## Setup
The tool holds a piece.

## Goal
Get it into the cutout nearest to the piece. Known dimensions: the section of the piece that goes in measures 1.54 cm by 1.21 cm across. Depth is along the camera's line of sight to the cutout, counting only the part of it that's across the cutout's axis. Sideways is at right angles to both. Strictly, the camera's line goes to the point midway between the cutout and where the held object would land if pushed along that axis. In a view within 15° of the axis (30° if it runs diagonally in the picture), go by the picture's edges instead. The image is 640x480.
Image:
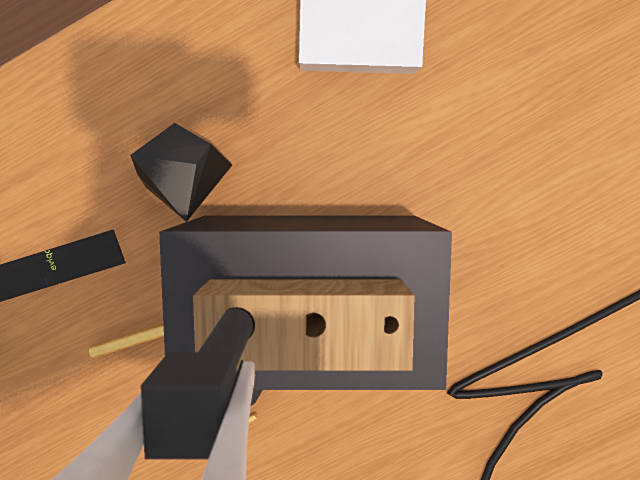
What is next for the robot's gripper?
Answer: It's lined up and straight, so guide it straight in.
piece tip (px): (235, 324)
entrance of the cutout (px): (236, 325)
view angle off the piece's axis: 21 degrees
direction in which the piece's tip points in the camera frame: [0.00, -0.14, 0.99]
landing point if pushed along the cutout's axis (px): (235, 324)
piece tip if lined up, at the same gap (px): (236, 325)
